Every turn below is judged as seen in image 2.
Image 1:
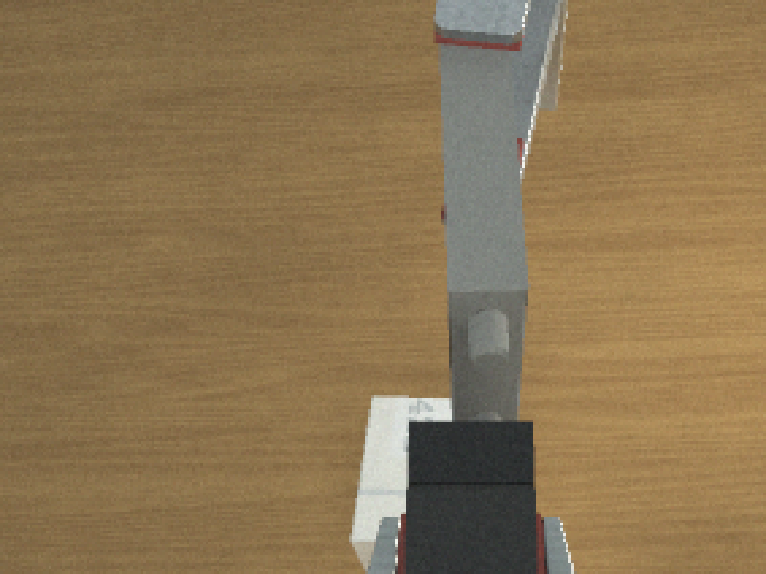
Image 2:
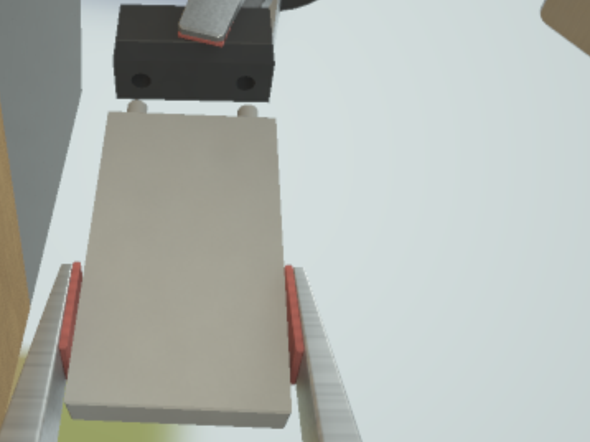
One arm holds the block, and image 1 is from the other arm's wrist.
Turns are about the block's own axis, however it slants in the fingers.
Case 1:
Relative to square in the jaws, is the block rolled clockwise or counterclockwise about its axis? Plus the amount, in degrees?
0°
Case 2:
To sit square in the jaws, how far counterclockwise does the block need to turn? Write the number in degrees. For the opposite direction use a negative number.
0
